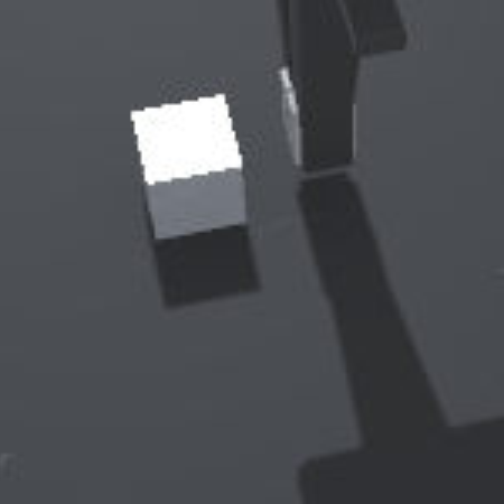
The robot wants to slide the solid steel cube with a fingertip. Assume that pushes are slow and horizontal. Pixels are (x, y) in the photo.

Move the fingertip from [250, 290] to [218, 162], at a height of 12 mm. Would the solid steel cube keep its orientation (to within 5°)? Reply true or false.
false
